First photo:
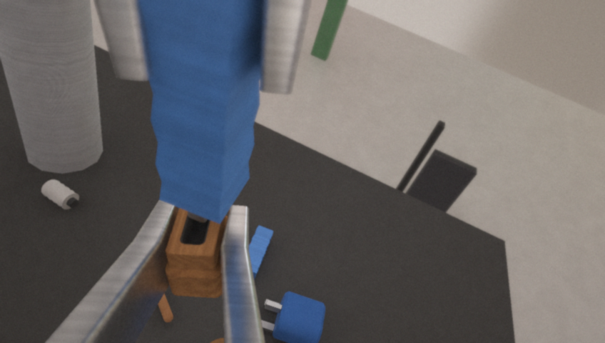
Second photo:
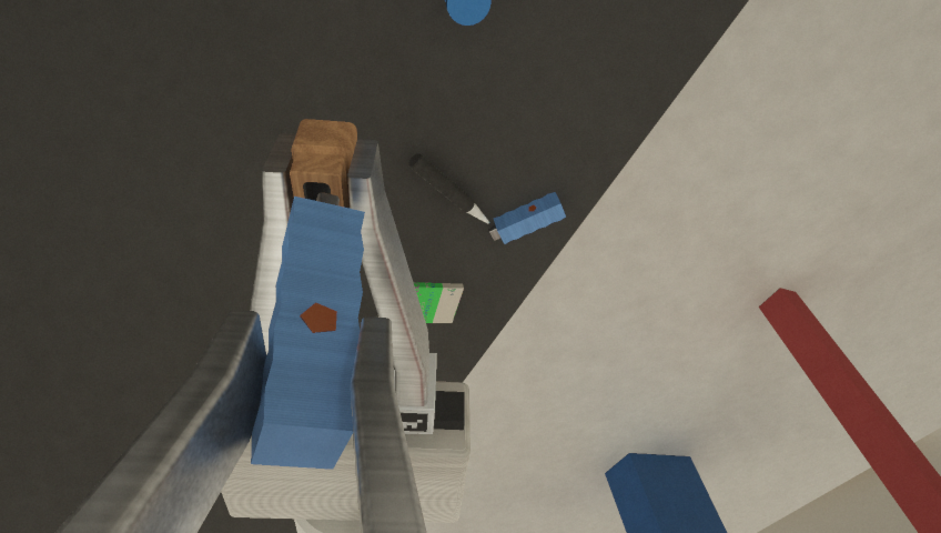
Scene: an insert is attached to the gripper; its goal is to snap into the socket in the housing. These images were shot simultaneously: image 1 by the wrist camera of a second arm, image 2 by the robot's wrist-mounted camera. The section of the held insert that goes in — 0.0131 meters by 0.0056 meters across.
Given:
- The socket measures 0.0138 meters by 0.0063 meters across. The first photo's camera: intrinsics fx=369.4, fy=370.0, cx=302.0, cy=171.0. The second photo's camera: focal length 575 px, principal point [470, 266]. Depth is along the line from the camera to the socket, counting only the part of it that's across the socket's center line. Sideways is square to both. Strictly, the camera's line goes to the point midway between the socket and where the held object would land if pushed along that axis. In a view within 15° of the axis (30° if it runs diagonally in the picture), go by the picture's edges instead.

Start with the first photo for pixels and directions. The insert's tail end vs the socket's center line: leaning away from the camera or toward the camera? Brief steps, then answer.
If it were straight, the insert would be seen about 41° from end-on
It's seen about 39° from end-on
Its tail end leans 41 - 39 = 2° toward the camera, so its tip points away from the camera
Answer: toward
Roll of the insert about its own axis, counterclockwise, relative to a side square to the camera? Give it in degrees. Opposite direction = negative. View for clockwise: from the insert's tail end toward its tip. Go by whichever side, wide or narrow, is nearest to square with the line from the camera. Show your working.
Across its tip, its midline runs from [198, 201] to [214, 208]
Square to the camera, that would run from [197, 205] to [215, 205]
So it's rolled about 27° clockwise
Answer: -27
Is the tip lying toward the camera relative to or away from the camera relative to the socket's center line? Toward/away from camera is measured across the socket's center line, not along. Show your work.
The first photo: tip at [206, 205], socket at [197, 224]
The second photo: tip at [324, 210], socket at [318, 202]
Let g be the gap along the axis, d the offset away from the first photo's camera, and s the offset to the right in the first photo
s ≈ 3.5 mm
In the first photo it looks 5.0 mm out along the axis: 0.62 g + 0.79 d - 0.02 s = 5.0
In the second photo it looks 1.6 mm out along the axis: 0.69 g - 0.6 d - 0.4 s = 1.6
Solving: g = 5.9 mm, d = 1.8 mm
Answer: away
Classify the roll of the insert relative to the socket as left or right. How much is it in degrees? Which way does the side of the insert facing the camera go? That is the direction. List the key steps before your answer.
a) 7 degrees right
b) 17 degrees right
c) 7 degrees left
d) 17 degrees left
Across its tip, its midline runs from [198, 201] to [214, 208]
Matched to the socket, that would run from [197, 203] to [215, 206]
So it's rolled about 17° left
Answer: d
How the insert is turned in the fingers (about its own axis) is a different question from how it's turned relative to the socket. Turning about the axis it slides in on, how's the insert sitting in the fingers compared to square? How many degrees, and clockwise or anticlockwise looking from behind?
17 degrees clockwise
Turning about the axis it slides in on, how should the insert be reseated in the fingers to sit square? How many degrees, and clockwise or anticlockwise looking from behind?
17 degrees anticlockwise
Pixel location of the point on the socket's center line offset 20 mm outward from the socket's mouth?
[189, 177]
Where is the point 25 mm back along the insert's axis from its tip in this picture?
[208, 141]
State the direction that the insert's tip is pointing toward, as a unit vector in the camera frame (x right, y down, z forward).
[-0.20, 0.70, 0.69]
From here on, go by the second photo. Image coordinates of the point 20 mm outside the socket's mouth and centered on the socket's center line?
[305, 255]
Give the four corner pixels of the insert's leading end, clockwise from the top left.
[319, 191], [339, 196], [329, 228], [309, 224]
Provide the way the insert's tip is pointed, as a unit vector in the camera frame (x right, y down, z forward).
[-0.10, -0.74, 0.66]
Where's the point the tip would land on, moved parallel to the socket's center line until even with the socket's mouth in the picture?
[327, 196]
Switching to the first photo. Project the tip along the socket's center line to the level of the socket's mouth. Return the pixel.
[208, 217]
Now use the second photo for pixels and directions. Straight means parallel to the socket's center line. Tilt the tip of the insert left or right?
Right
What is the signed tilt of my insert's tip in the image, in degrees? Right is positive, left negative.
-5°
